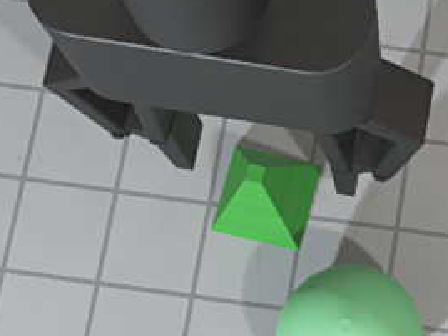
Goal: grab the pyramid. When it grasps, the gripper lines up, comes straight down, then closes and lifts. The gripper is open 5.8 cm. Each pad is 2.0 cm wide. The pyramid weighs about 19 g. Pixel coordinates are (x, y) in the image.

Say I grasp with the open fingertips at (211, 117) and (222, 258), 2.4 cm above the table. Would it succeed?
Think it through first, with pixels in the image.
Way in: clear.
The fingers overlap it by 0.8 cm from their tips.
They meet a corner or a slope.
That's too steep for friction to hold.
Answer: No.
